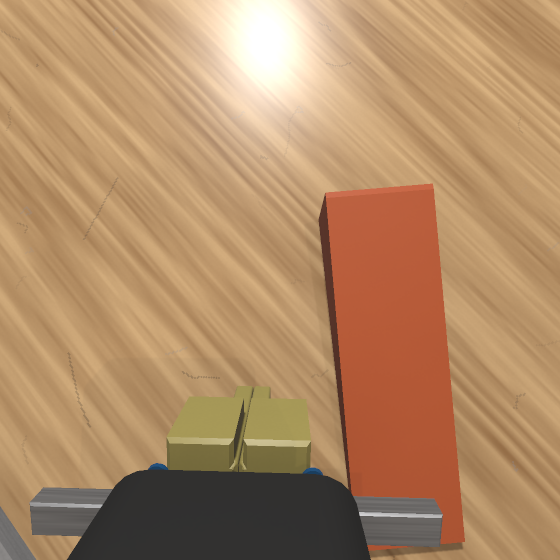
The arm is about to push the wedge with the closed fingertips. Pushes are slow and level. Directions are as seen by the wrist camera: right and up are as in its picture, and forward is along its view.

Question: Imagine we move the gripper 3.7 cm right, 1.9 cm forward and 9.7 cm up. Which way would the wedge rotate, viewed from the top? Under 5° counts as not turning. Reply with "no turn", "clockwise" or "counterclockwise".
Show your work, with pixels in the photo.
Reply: The push goes from (253, 414) to (348, 157).
In the photo, it goes mostly up.
The center of mass is at (384, 321).
The push's line passes left of the center of mass.
Pushing up, left of the center of mass, turns it clockwise.
Answer: clockwise

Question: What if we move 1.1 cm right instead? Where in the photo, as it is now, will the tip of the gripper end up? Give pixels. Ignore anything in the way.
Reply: (284, 414)

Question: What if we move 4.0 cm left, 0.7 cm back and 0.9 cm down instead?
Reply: (133, 447)
